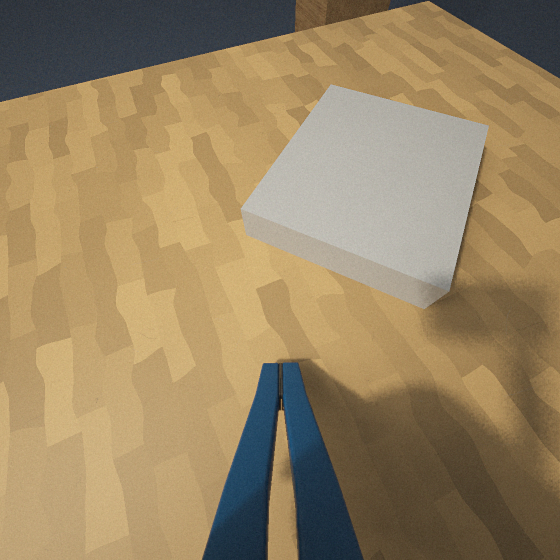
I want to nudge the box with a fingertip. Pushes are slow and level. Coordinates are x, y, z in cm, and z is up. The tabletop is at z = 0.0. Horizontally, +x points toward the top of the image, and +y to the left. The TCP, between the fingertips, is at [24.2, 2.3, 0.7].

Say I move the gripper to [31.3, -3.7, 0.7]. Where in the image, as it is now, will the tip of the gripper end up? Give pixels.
[377, 250]

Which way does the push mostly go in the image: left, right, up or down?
up

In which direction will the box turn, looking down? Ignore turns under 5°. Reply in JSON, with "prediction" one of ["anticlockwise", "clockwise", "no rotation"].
{"prediction": "anticlockwise"}

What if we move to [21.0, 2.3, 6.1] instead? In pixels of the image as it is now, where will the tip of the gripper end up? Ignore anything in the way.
[279, 467]

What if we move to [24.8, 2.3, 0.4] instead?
[280, 358]

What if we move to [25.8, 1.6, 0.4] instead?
[293, 339]
